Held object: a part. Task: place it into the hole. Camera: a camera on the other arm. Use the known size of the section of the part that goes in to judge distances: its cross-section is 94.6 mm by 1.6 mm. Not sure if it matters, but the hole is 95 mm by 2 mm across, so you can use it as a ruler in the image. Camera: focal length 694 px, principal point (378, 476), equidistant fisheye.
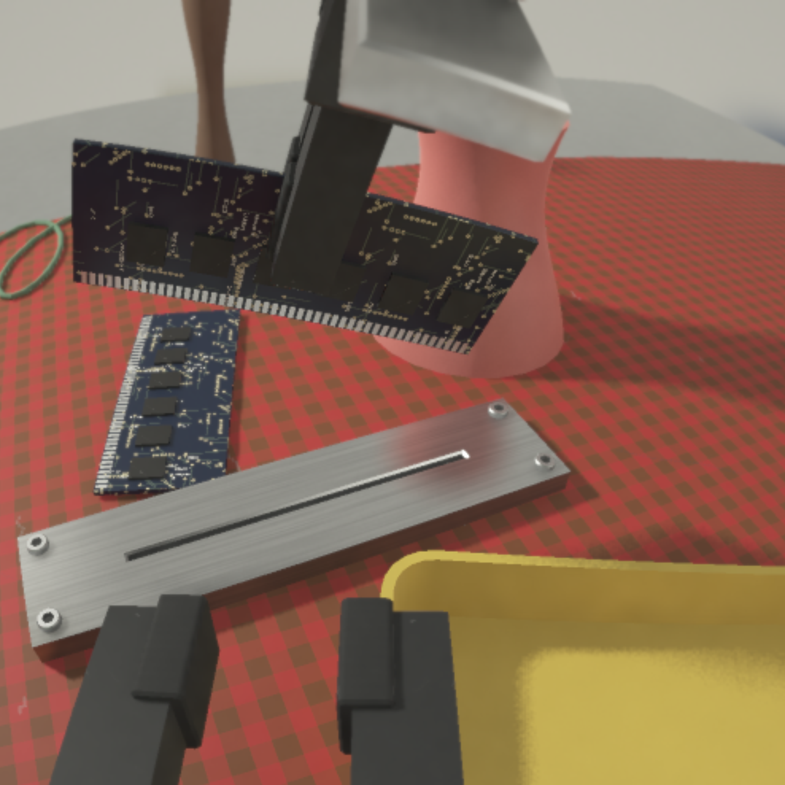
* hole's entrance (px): (305, 502)
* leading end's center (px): (275, 313)
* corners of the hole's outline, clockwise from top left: (134, 551), (456, 453), (460, 458), (135, 557)
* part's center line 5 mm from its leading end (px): (280, 298)
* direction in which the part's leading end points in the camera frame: [-0.30, 0.49, 0.82]
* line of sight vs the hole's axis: 43.5°
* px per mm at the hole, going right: 3.9
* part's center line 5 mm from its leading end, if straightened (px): (274, 294)
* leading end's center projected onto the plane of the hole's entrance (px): (285, 464)
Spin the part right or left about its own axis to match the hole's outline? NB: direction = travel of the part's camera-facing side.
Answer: right
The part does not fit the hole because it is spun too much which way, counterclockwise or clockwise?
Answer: clockwise
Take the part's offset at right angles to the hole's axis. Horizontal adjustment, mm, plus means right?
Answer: 5 mm
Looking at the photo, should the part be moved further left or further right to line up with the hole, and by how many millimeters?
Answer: Further right, 5 mm
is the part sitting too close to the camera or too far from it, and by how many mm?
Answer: too far from the camera, 15 mm
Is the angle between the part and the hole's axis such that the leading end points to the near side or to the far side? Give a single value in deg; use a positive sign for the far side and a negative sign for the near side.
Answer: +16.3
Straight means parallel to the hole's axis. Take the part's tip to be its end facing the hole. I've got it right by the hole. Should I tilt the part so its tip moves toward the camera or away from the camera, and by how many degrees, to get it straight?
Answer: Tip toward the camera, 16.3°
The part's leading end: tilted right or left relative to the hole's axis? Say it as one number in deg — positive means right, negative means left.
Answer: -13.4
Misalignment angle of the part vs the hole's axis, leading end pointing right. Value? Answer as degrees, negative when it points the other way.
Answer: -13.4
